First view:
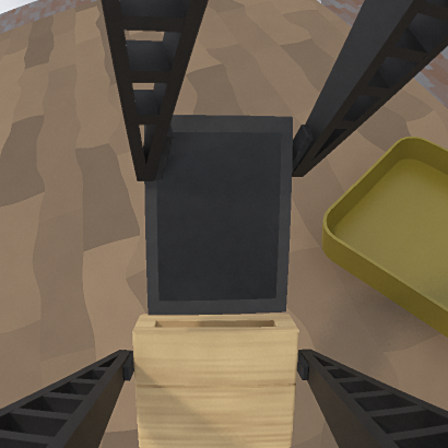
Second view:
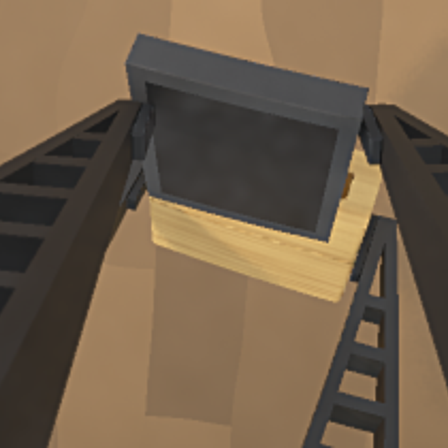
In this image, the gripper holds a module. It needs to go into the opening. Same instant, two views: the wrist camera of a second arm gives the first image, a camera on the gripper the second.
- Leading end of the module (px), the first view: [217, 310]
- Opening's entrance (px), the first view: [215, 323]
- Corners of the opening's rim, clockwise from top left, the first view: [156, 319], [273, 319], [277, 326], [154, 326]
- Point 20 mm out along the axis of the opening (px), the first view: [215, 271]
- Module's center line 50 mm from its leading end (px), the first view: [218, 153]
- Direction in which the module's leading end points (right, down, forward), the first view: [0.00, 0.99, 0.16]
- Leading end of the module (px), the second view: [241, 208]
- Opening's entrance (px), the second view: [267, 161]
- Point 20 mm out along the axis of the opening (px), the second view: [272, 119]
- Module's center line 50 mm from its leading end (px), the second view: [245, 107]
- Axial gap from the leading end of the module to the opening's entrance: 11.5 mm
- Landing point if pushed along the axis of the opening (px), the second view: [239, 229]
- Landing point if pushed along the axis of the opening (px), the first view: [216, 343]

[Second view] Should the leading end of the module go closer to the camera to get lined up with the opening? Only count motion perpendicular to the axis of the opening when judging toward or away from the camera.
No

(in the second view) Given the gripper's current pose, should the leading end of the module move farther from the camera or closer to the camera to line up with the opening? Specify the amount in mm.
Farther, 21.0 mm

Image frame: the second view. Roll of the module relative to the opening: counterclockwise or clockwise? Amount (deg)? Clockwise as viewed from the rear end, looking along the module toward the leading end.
Counterclockwise, 3.7 degrees

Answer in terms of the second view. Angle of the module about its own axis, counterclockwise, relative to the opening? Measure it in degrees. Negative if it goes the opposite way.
3.7

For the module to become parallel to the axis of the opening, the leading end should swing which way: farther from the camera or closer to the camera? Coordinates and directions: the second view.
Closer

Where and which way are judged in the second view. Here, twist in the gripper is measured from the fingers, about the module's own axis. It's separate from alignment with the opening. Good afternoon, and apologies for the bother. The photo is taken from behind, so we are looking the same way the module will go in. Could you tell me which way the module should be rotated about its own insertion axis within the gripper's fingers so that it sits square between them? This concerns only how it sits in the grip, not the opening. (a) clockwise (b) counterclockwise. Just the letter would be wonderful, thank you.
b

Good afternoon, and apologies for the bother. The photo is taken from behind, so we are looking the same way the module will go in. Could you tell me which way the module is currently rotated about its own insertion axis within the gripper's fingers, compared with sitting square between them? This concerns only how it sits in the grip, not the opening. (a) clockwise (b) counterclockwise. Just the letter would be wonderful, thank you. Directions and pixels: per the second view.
a
